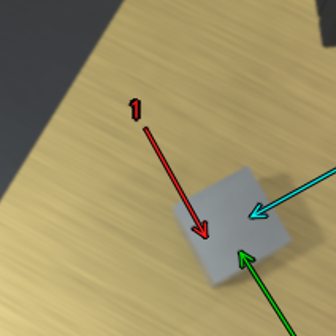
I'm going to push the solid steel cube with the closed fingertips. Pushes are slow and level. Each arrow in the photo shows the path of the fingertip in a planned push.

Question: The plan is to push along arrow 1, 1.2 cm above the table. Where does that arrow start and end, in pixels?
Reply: From (145, 128) to (205, 236)

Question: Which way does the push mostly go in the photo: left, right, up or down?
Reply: down

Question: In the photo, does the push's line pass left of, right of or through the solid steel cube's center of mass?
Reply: Left of it

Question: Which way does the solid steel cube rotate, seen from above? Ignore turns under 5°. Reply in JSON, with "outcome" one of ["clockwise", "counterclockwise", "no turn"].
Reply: {"outcome": "counterclockwise"}
